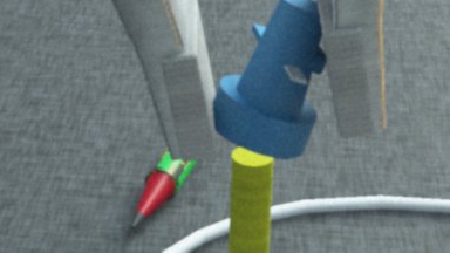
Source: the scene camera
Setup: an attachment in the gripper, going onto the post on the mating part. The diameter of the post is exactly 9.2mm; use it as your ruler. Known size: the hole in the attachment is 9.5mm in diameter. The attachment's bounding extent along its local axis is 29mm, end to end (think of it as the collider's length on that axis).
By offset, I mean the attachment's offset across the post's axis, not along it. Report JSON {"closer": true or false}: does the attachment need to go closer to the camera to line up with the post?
{"closer": false}

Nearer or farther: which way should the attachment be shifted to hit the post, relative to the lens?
Farther

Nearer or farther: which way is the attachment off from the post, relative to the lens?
Nearer

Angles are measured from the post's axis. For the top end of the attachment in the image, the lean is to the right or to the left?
right

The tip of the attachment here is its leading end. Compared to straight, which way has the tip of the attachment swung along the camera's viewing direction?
Toward the camera
